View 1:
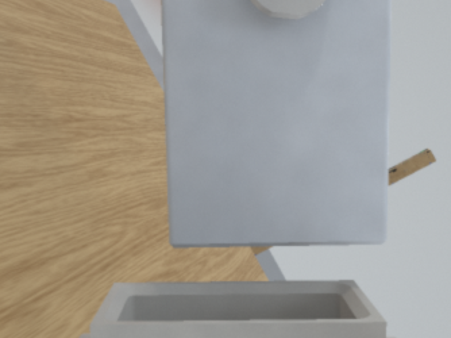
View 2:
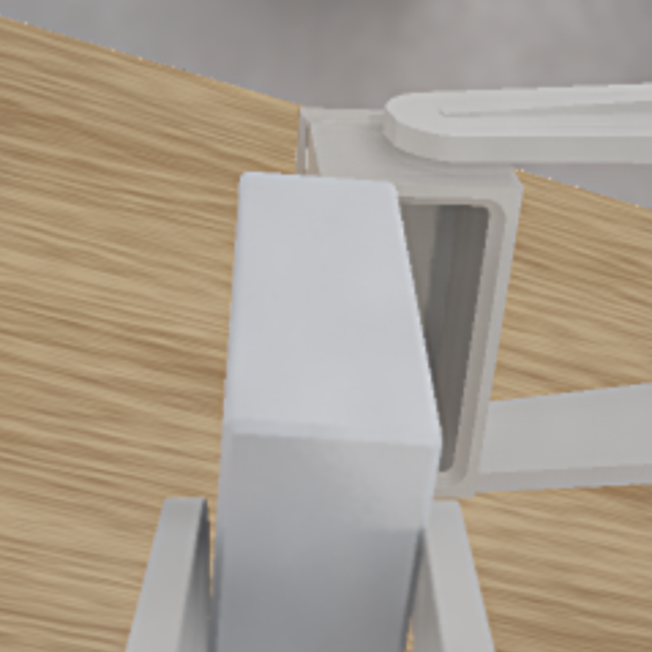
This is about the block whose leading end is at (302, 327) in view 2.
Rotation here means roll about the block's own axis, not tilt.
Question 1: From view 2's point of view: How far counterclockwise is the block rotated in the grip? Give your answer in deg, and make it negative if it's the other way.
-4.9
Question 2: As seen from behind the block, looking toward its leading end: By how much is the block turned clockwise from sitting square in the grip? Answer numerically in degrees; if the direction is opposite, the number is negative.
4.9
